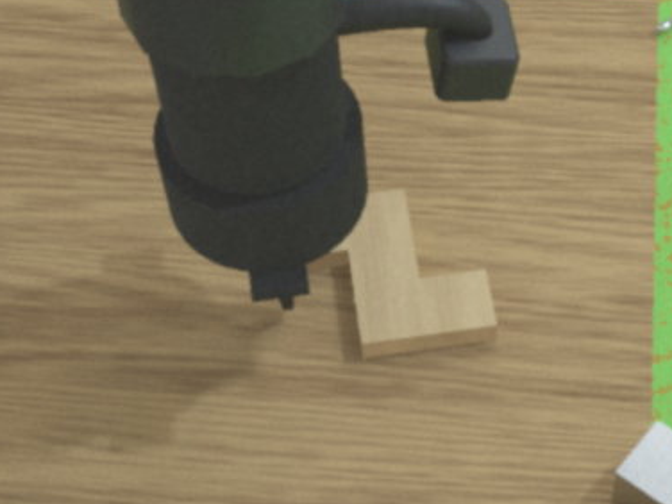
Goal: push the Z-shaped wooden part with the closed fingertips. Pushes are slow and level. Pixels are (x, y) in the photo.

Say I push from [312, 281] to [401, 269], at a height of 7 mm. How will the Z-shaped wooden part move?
It slides along with almost no turn.
